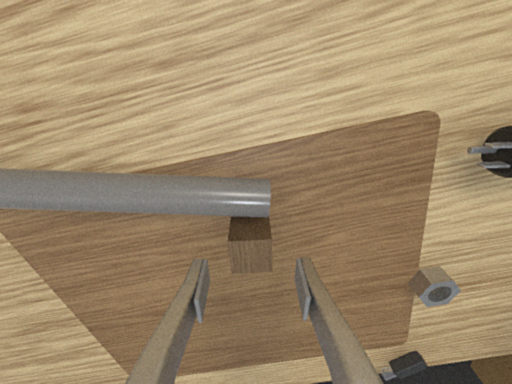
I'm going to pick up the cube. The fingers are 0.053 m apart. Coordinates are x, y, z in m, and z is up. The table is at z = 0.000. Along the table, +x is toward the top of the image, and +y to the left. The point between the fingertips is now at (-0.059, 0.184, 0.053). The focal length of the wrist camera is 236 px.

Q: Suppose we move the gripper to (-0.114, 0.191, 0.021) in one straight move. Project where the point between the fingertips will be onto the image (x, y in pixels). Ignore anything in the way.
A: (244, 287)

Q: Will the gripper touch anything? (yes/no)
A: no

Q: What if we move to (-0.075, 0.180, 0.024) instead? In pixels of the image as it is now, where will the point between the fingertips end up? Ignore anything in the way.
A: (257, 255)

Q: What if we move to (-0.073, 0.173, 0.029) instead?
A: (267, 257)

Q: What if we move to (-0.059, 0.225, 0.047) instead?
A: (188, 263)

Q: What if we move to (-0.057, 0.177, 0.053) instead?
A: (264, 266)

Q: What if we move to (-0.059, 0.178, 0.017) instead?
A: (260, 232)

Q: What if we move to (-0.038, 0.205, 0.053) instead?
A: (216, 242)

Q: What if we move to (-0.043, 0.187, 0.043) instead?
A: (248, 237)
